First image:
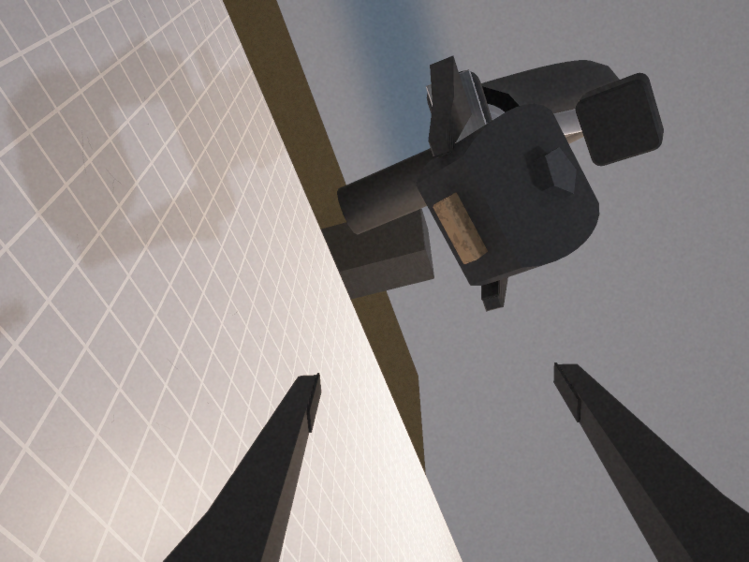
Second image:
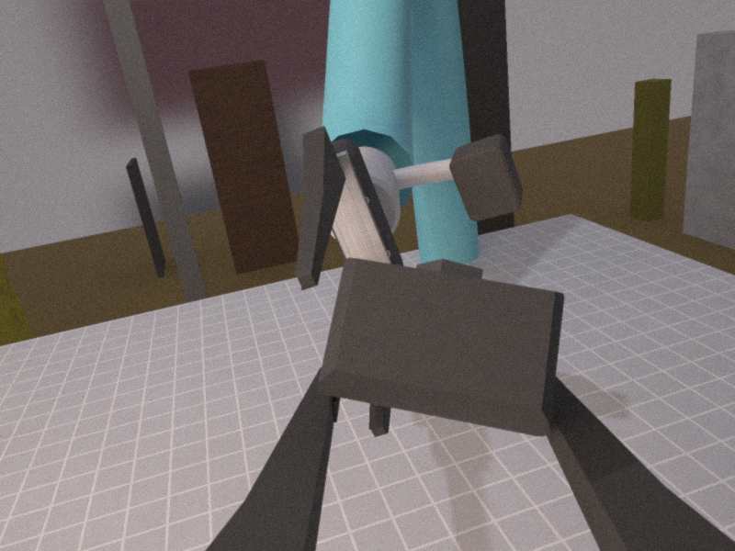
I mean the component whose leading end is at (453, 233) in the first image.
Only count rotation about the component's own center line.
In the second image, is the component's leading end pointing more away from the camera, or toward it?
away
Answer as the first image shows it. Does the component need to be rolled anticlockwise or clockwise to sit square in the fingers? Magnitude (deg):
clockwise, 13.2°
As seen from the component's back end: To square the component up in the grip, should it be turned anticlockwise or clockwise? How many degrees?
anticlockwise, 13.2°
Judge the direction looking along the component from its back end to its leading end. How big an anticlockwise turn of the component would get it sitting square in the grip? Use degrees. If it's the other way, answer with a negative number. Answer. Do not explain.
13.2
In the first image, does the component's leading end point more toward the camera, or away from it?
toward
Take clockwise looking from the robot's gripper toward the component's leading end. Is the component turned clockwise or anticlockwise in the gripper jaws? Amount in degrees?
clockwise, 13.2°
